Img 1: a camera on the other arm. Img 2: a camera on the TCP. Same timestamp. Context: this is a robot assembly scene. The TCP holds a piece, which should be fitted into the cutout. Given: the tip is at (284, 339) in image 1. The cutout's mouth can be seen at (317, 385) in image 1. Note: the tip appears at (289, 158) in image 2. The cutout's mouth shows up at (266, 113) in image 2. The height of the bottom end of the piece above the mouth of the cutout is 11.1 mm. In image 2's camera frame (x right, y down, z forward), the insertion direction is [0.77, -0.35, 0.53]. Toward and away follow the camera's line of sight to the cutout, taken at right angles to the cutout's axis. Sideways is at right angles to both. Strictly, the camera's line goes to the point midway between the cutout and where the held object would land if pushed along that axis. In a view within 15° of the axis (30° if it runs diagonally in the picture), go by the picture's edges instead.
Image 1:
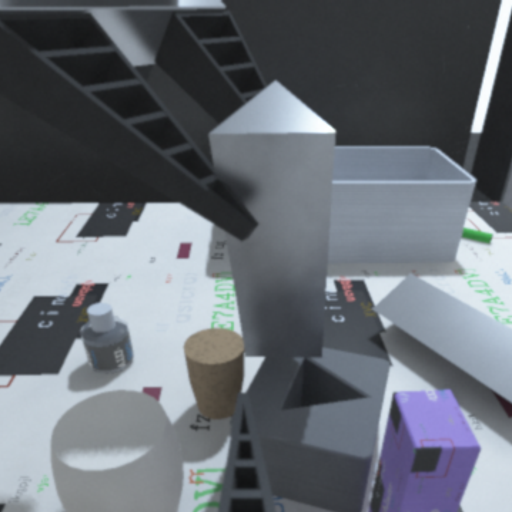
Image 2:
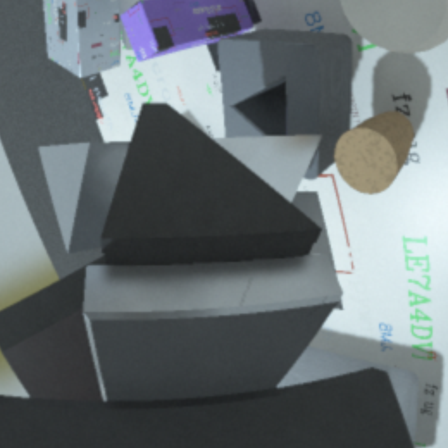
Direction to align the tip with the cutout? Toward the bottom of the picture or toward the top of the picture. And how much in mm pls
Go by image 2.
25.6 mm up
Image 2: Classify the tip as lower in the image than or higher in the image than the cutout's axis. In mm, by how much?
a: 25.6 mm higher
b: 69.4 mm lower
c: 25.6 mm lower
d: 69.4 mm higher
c
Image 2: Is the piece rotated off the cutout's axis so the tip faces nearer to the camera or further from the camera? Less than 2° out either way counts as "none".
further
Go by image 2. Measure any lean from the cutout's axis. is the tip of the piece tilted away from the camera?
yes
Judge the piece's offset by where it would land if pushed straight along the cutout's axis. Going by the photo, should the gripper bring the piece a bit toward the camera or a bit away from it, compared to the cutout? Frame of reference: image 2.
A bit away from the camera, 8.0 mm.
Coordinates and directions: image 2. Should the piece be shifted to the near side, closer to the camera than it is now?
No
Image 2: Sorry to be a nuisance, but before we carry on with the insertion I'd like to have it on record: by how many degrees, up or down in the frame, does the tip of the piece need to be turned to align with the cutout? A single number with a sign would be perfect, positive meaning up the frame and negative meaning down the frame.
+15.6°
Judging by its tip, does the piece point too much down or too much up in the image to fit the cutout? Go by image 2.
down
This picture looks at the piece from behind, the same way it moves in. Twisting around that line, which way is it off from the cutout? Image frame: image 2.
Clockwise.
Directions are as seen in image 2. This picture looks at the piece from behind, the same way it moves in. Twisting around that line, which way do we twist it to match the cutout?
Counterclockwise.
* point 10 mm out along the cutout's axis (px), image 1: (319, 369)
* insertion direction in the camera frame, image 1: [-0.02, 0.81, 0.58]
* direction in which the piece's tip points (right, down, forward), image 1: [0.04, 0.60, 0.80]
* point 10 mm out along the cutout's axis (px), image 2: (255, 118)
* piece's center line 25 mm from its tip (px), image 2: (258, 162)
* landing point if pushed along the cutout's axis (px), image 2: (301, 150)
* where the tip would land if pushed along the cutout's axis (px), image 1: (283, 357)
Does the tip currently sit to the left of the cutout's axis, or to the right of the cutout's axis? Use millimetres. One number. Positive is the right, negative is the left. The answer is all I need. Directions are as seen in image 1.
-17.3
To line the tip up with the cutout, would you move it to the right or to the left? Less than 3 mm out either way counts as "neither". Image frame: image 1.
right
